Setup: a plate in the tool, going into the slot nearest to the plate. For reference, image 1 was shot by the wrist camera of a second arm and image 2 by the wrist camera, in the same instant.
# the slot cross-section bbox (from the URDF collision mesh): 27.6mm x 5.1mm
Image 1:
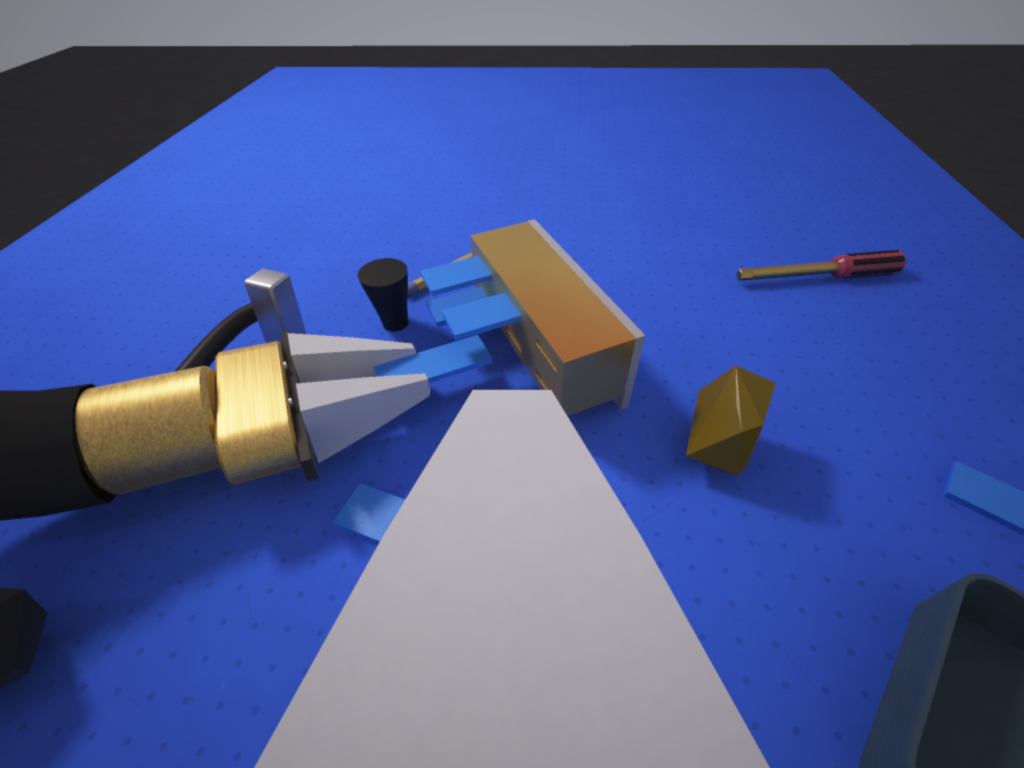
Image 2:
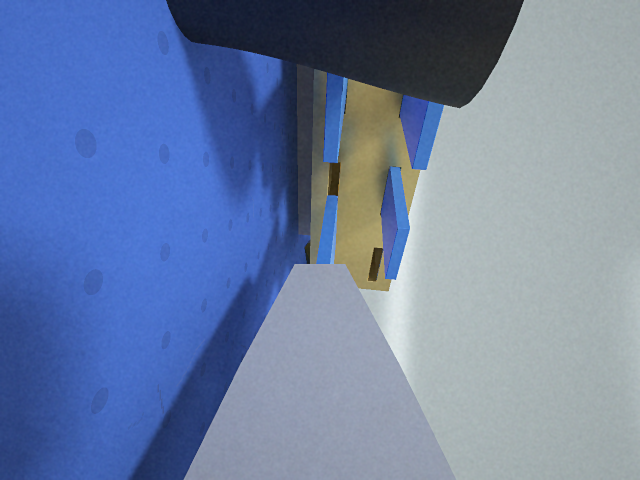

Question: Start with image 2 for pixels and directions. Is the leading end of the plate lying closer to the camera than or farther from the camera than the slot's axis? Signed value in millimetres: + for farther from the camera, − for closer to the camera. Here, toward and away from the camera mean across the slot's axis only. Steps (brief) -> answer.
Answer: Image 2: tip at [331, 221], slot at [333, 187]
Image 1: tip at [485, 348], slot at [513, 337]
Let g be the gap along the axis, d the offset away from image 2's camera, and s the offset to the right in image 2
s ≈ 1.3 mm
In image 2 it looks 14.5 mm out along the axis: 0.53 g + 0.85 d - 0.01 s = 14.5
In image 1 it looks 20.8 mm out along the axis: 0.96 g - 0.2 d - 0.21 s = 20.8
Solving: g = 22.6 mm, d = 3.0 mm
Answer: +3.0
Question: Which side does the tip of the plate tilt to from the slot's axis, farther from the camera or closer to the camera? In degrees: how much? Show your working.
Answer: If it were straight, the plate would be seen about 37° from end-on
It's seen about 37° from end-on
Its rear end leans 37 - 37 = 0°
Answer: 0°
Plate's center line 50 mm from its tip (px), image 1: [415, 370]
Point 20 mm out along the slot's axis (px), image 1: [487, 345]
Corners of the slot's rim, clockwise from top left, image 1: [505, 323], [521, 347], [521, 352], [505, 328]
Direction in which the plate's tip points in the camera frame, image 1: [0.92, -0.31, 0.26]
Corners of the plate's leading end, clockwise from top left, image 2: [327, 195], [337, 195], [335, 244], [326, 243]
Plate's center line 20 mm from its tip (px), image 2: [327, 251]
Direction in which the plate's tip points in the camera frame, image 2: [0.10, -0.65, 0.75]
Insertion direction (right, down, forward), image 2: [0.10, -0.65, 0.75]
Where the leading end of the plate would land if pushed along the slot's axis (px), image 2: [335, 193]
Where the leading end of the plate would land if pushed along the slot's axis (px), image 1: [515, 339]
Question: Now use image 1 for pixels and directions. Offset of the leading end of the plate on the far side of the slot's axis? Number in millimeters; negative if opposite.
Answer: -3.1
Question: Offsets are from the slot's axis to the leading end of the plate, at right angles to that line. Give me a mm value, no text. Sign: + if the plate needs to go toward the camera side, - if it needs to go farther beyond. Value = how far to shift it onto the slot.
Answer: -3.1
